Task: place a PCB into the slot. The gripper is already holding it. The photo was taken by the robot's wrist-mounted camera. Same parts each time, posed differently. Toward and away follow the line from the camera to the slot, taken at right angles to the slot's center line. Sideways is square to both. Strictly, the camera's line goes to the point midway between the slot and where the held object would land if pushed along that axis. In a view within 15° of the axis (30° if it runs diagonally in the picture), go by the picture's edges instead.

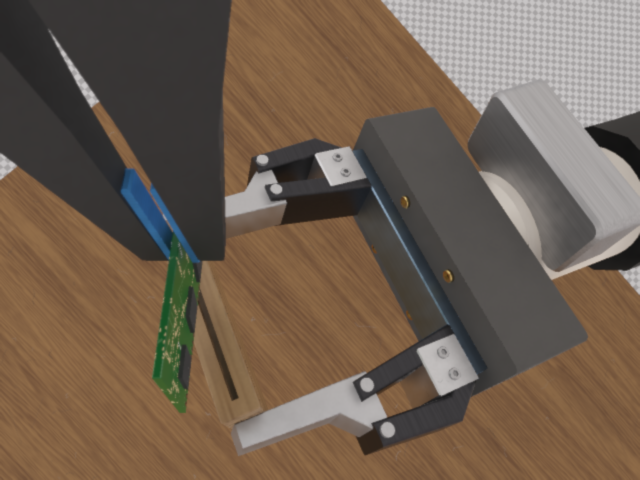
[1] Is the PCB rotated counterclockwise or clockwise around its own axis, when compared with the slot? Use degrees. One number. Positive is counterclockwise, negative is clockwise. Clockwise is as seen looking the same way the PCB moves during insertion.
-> -24
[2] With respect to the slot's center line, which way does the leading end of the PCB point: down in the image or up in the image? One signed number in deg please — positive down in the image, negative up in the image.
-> 1
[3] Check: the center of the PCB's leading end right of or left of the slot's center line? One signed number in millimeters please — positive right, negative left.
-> 2

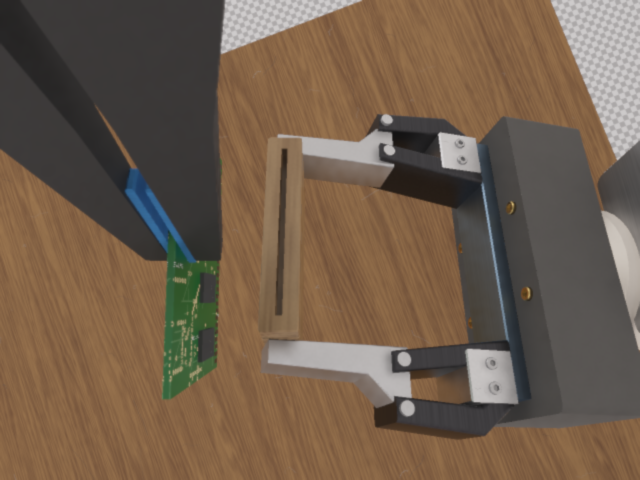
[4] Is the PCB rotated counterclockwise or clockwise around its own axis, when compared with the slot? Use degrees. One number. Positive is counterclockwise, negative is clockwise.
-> 0
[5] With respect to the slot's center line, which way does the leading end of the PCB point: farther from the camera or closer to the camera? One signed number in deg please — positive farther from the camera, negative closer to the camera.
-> 18
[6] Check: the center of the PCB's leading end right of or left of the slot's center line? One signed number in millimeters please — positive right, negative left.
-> -22

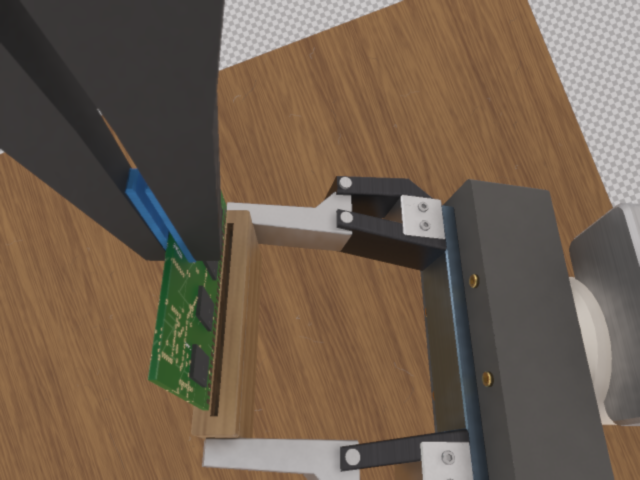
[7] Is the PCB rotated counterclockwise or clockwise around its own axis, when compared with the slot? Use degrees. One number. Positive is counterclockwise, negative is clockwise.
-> 0
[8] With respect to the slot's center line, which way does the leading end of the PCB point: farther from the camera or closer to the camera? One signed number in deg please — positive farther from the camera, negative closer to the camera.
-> 0
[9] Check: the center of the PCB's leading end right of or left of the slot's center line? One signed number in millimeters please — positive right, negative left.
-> 0

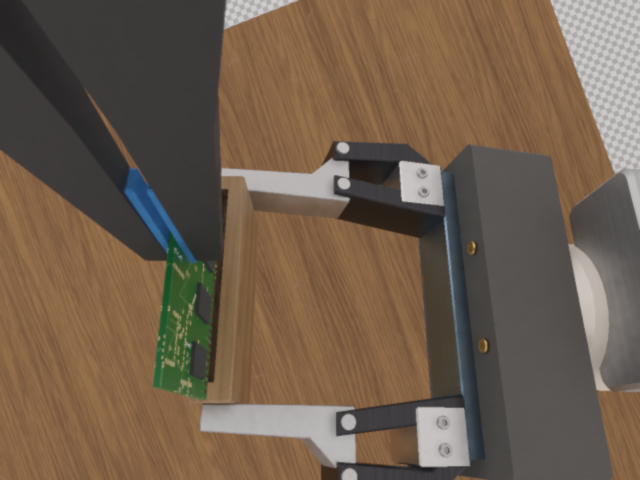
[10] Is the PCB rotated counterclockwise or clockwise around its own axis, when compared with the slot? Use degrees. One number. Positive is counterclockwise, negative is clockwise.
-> 0
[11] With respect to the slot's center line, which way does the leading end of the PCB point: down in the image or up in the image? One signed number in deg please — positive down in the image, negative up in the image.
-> -1
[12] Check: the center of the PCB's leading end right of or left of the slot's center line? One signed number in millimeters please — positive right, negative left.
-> 0
